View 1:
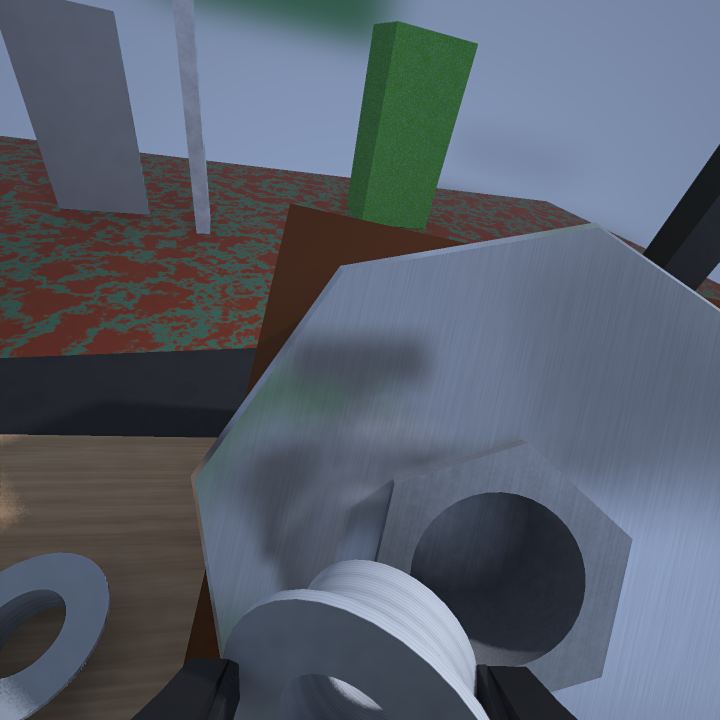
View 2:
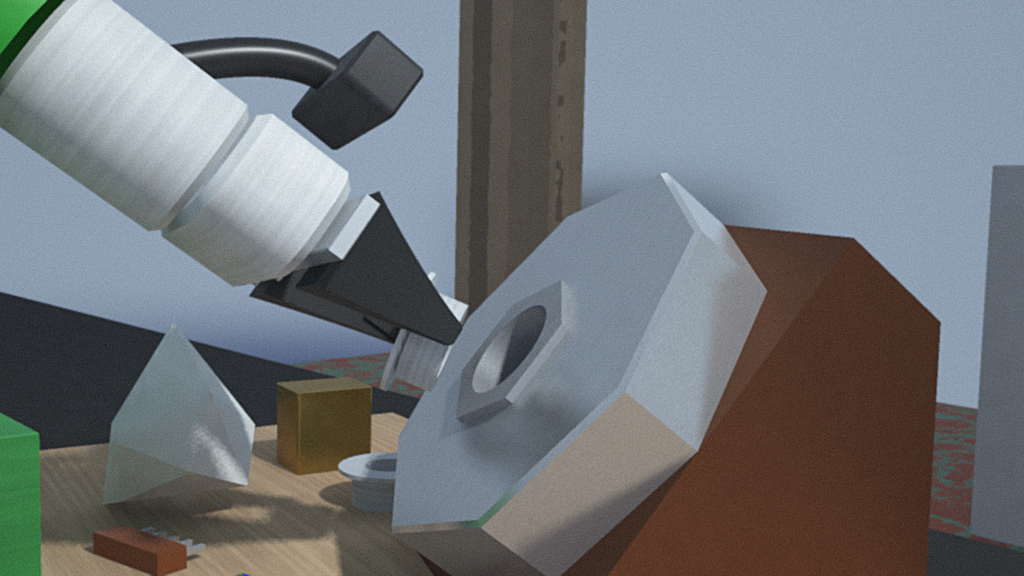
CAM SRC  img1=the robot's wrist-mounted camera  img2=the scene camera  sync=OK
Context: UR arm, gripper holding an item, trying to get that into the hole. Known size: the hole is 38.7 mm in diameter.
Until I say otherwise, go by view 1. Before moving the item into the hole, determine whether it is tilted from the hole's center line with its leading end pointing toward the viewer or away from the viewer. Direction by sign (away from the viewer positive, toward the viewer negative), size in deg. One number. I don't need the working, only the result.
-2
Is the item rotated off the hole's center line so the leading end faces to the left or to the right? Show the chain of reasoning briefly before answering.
Leading end at x=382, y=644
10 mm back along its center line: x=363, y=696
If it were straight, that would be at x=386, y=692
The difference has a component of 24.9 px to the left
At about 5.98 px/mm, that's 24.9 / 5.98 = 4.2 mm
Its back end leans asin(4.2 / 10) = 25° that way, so its leading end points to the right
Answer: Right
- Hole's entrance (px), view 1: x=497, y=579
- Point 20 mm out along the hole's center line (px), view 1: x=545, y=654
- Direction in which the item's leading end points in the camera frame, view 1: [0.39, -0.15, 0.91]
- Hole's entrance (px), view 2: x=508, y=348
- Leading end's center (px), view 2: x=449, y=348
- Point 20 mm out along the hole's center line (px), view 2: x=467, y=314
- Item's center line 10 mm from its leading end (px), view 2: x=425, y=338
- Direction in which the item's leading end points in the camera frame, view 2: [0.92, 0.40, -0.02]
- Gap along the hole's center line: 9.8 mm
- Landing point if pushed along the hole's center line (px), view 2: x=469, y=364
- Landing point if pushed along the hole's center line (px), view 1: x=379, y=609
